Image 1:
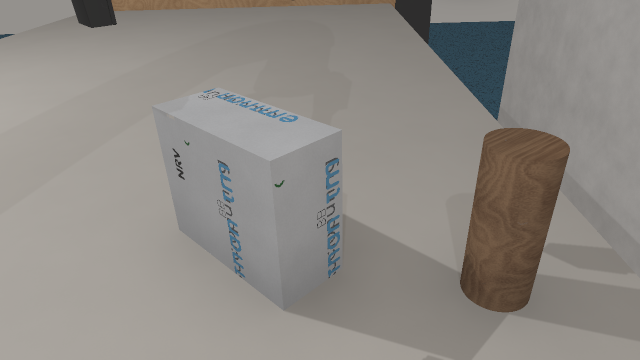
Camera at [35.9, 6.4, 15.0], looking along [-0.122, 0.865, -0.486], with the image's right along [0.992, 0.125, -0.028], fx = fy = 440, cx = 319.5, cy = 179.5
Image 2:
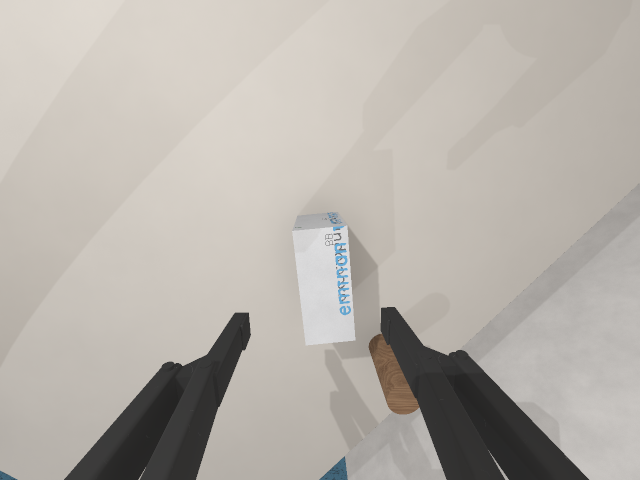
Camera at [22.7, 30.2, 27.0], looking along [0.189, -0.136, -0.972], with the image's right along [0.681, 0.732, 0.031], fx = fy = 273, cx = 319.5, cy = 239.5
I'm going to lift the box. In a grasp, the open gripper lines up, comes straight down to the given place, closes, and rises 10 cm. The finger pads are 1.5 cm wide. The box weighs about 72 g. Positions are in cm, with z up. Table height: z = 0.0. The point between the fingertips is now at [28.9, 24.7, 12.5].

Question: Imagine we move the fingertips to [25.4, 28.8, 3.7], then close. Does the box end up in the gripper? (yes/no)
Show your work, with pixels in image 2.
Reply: Open fingertips: [275, 211] and [365, 209]
Their height above the table: 3.7 cm
Way in: clear.
The fingers overlap it by 4.0 cm from their tips.
They only catch its edge, so the first finger pushes it aside.
Answer: no

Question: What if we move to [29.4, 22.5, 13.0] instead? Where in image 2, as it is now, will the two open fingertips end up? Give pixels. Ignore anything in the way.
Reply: [228, 357] and [360, 352]

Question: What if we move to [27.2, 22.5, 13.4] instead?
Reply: [197, 337] and [336, 331]
